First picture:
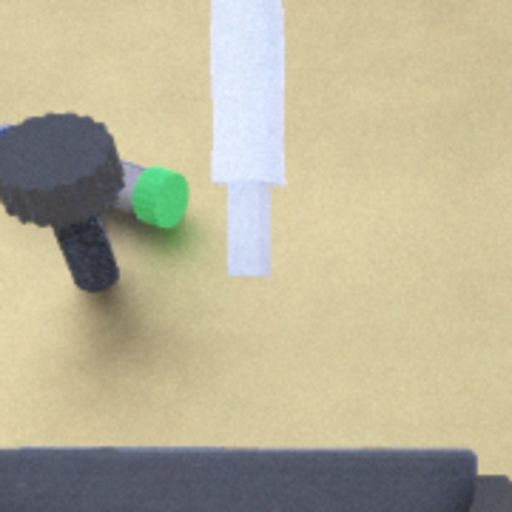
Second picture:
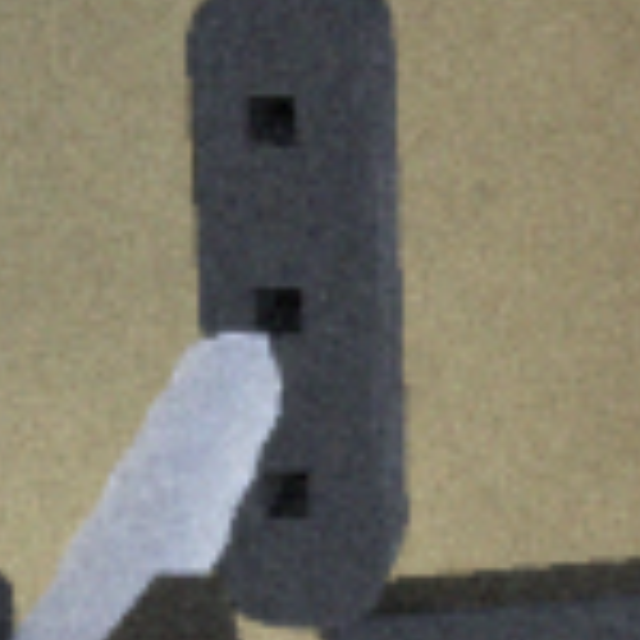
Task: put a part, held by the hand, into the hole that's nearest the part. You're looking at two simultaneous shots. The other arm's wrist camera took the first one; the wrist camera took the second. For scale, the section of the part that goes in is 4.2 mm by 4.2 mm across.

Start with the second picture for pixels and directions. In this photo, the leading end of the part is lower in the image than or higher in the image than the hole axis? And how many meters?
0.0014 m higher

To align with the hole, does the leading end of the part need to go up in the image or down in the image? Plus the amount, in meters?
0.0014 m down

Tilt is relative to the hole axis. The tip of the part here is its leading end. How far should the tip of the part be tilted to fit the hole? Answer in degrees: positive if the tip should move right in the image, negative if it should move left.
+4°

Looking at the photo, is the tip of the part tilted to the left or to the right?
To the left.

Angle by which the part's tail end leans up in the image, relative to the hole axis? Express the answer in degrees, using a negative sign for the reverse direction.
1

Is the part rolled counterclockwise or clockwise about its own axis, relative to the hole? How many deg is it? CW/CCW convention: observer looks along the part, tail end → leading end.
Hard to tell from this view: probably between 28° clockwise and 6° counterclockwise. I'd look again from closer, or from another side.
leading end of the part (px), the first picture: (249, 276)
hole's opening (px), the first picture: (240, 448)
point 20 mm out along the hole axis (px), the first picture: (241, 297)
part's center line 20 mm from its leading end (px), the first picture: (248, 121)
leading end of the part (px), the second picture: (244, 357)
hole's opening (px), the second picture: (278, 311)
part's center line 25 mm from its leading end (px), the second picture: (205, 435)
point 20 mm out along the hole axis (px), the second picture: (236, 365)
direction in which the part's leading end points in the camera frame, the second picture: [-0.07, -0.27, 0.96]
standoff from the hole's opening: 0.0227 m
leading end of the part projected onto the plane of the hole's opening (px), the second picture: (291, 296)
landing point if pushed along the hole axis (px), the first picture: (249, 448)

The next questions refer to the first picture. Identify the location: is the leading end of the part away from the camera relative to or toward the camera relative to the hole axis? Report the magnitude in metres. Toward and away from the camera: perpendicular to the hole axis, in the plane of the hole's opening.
0.0016 m toward

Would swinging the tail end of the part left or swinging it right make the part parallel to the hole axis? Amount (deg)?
0°

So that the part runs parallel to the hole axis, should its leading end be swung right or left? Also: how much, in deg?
0°

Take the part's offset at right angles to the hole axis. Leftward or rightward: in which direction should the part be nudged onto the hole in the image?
Leftward

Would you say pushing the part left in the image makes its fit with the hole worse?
No
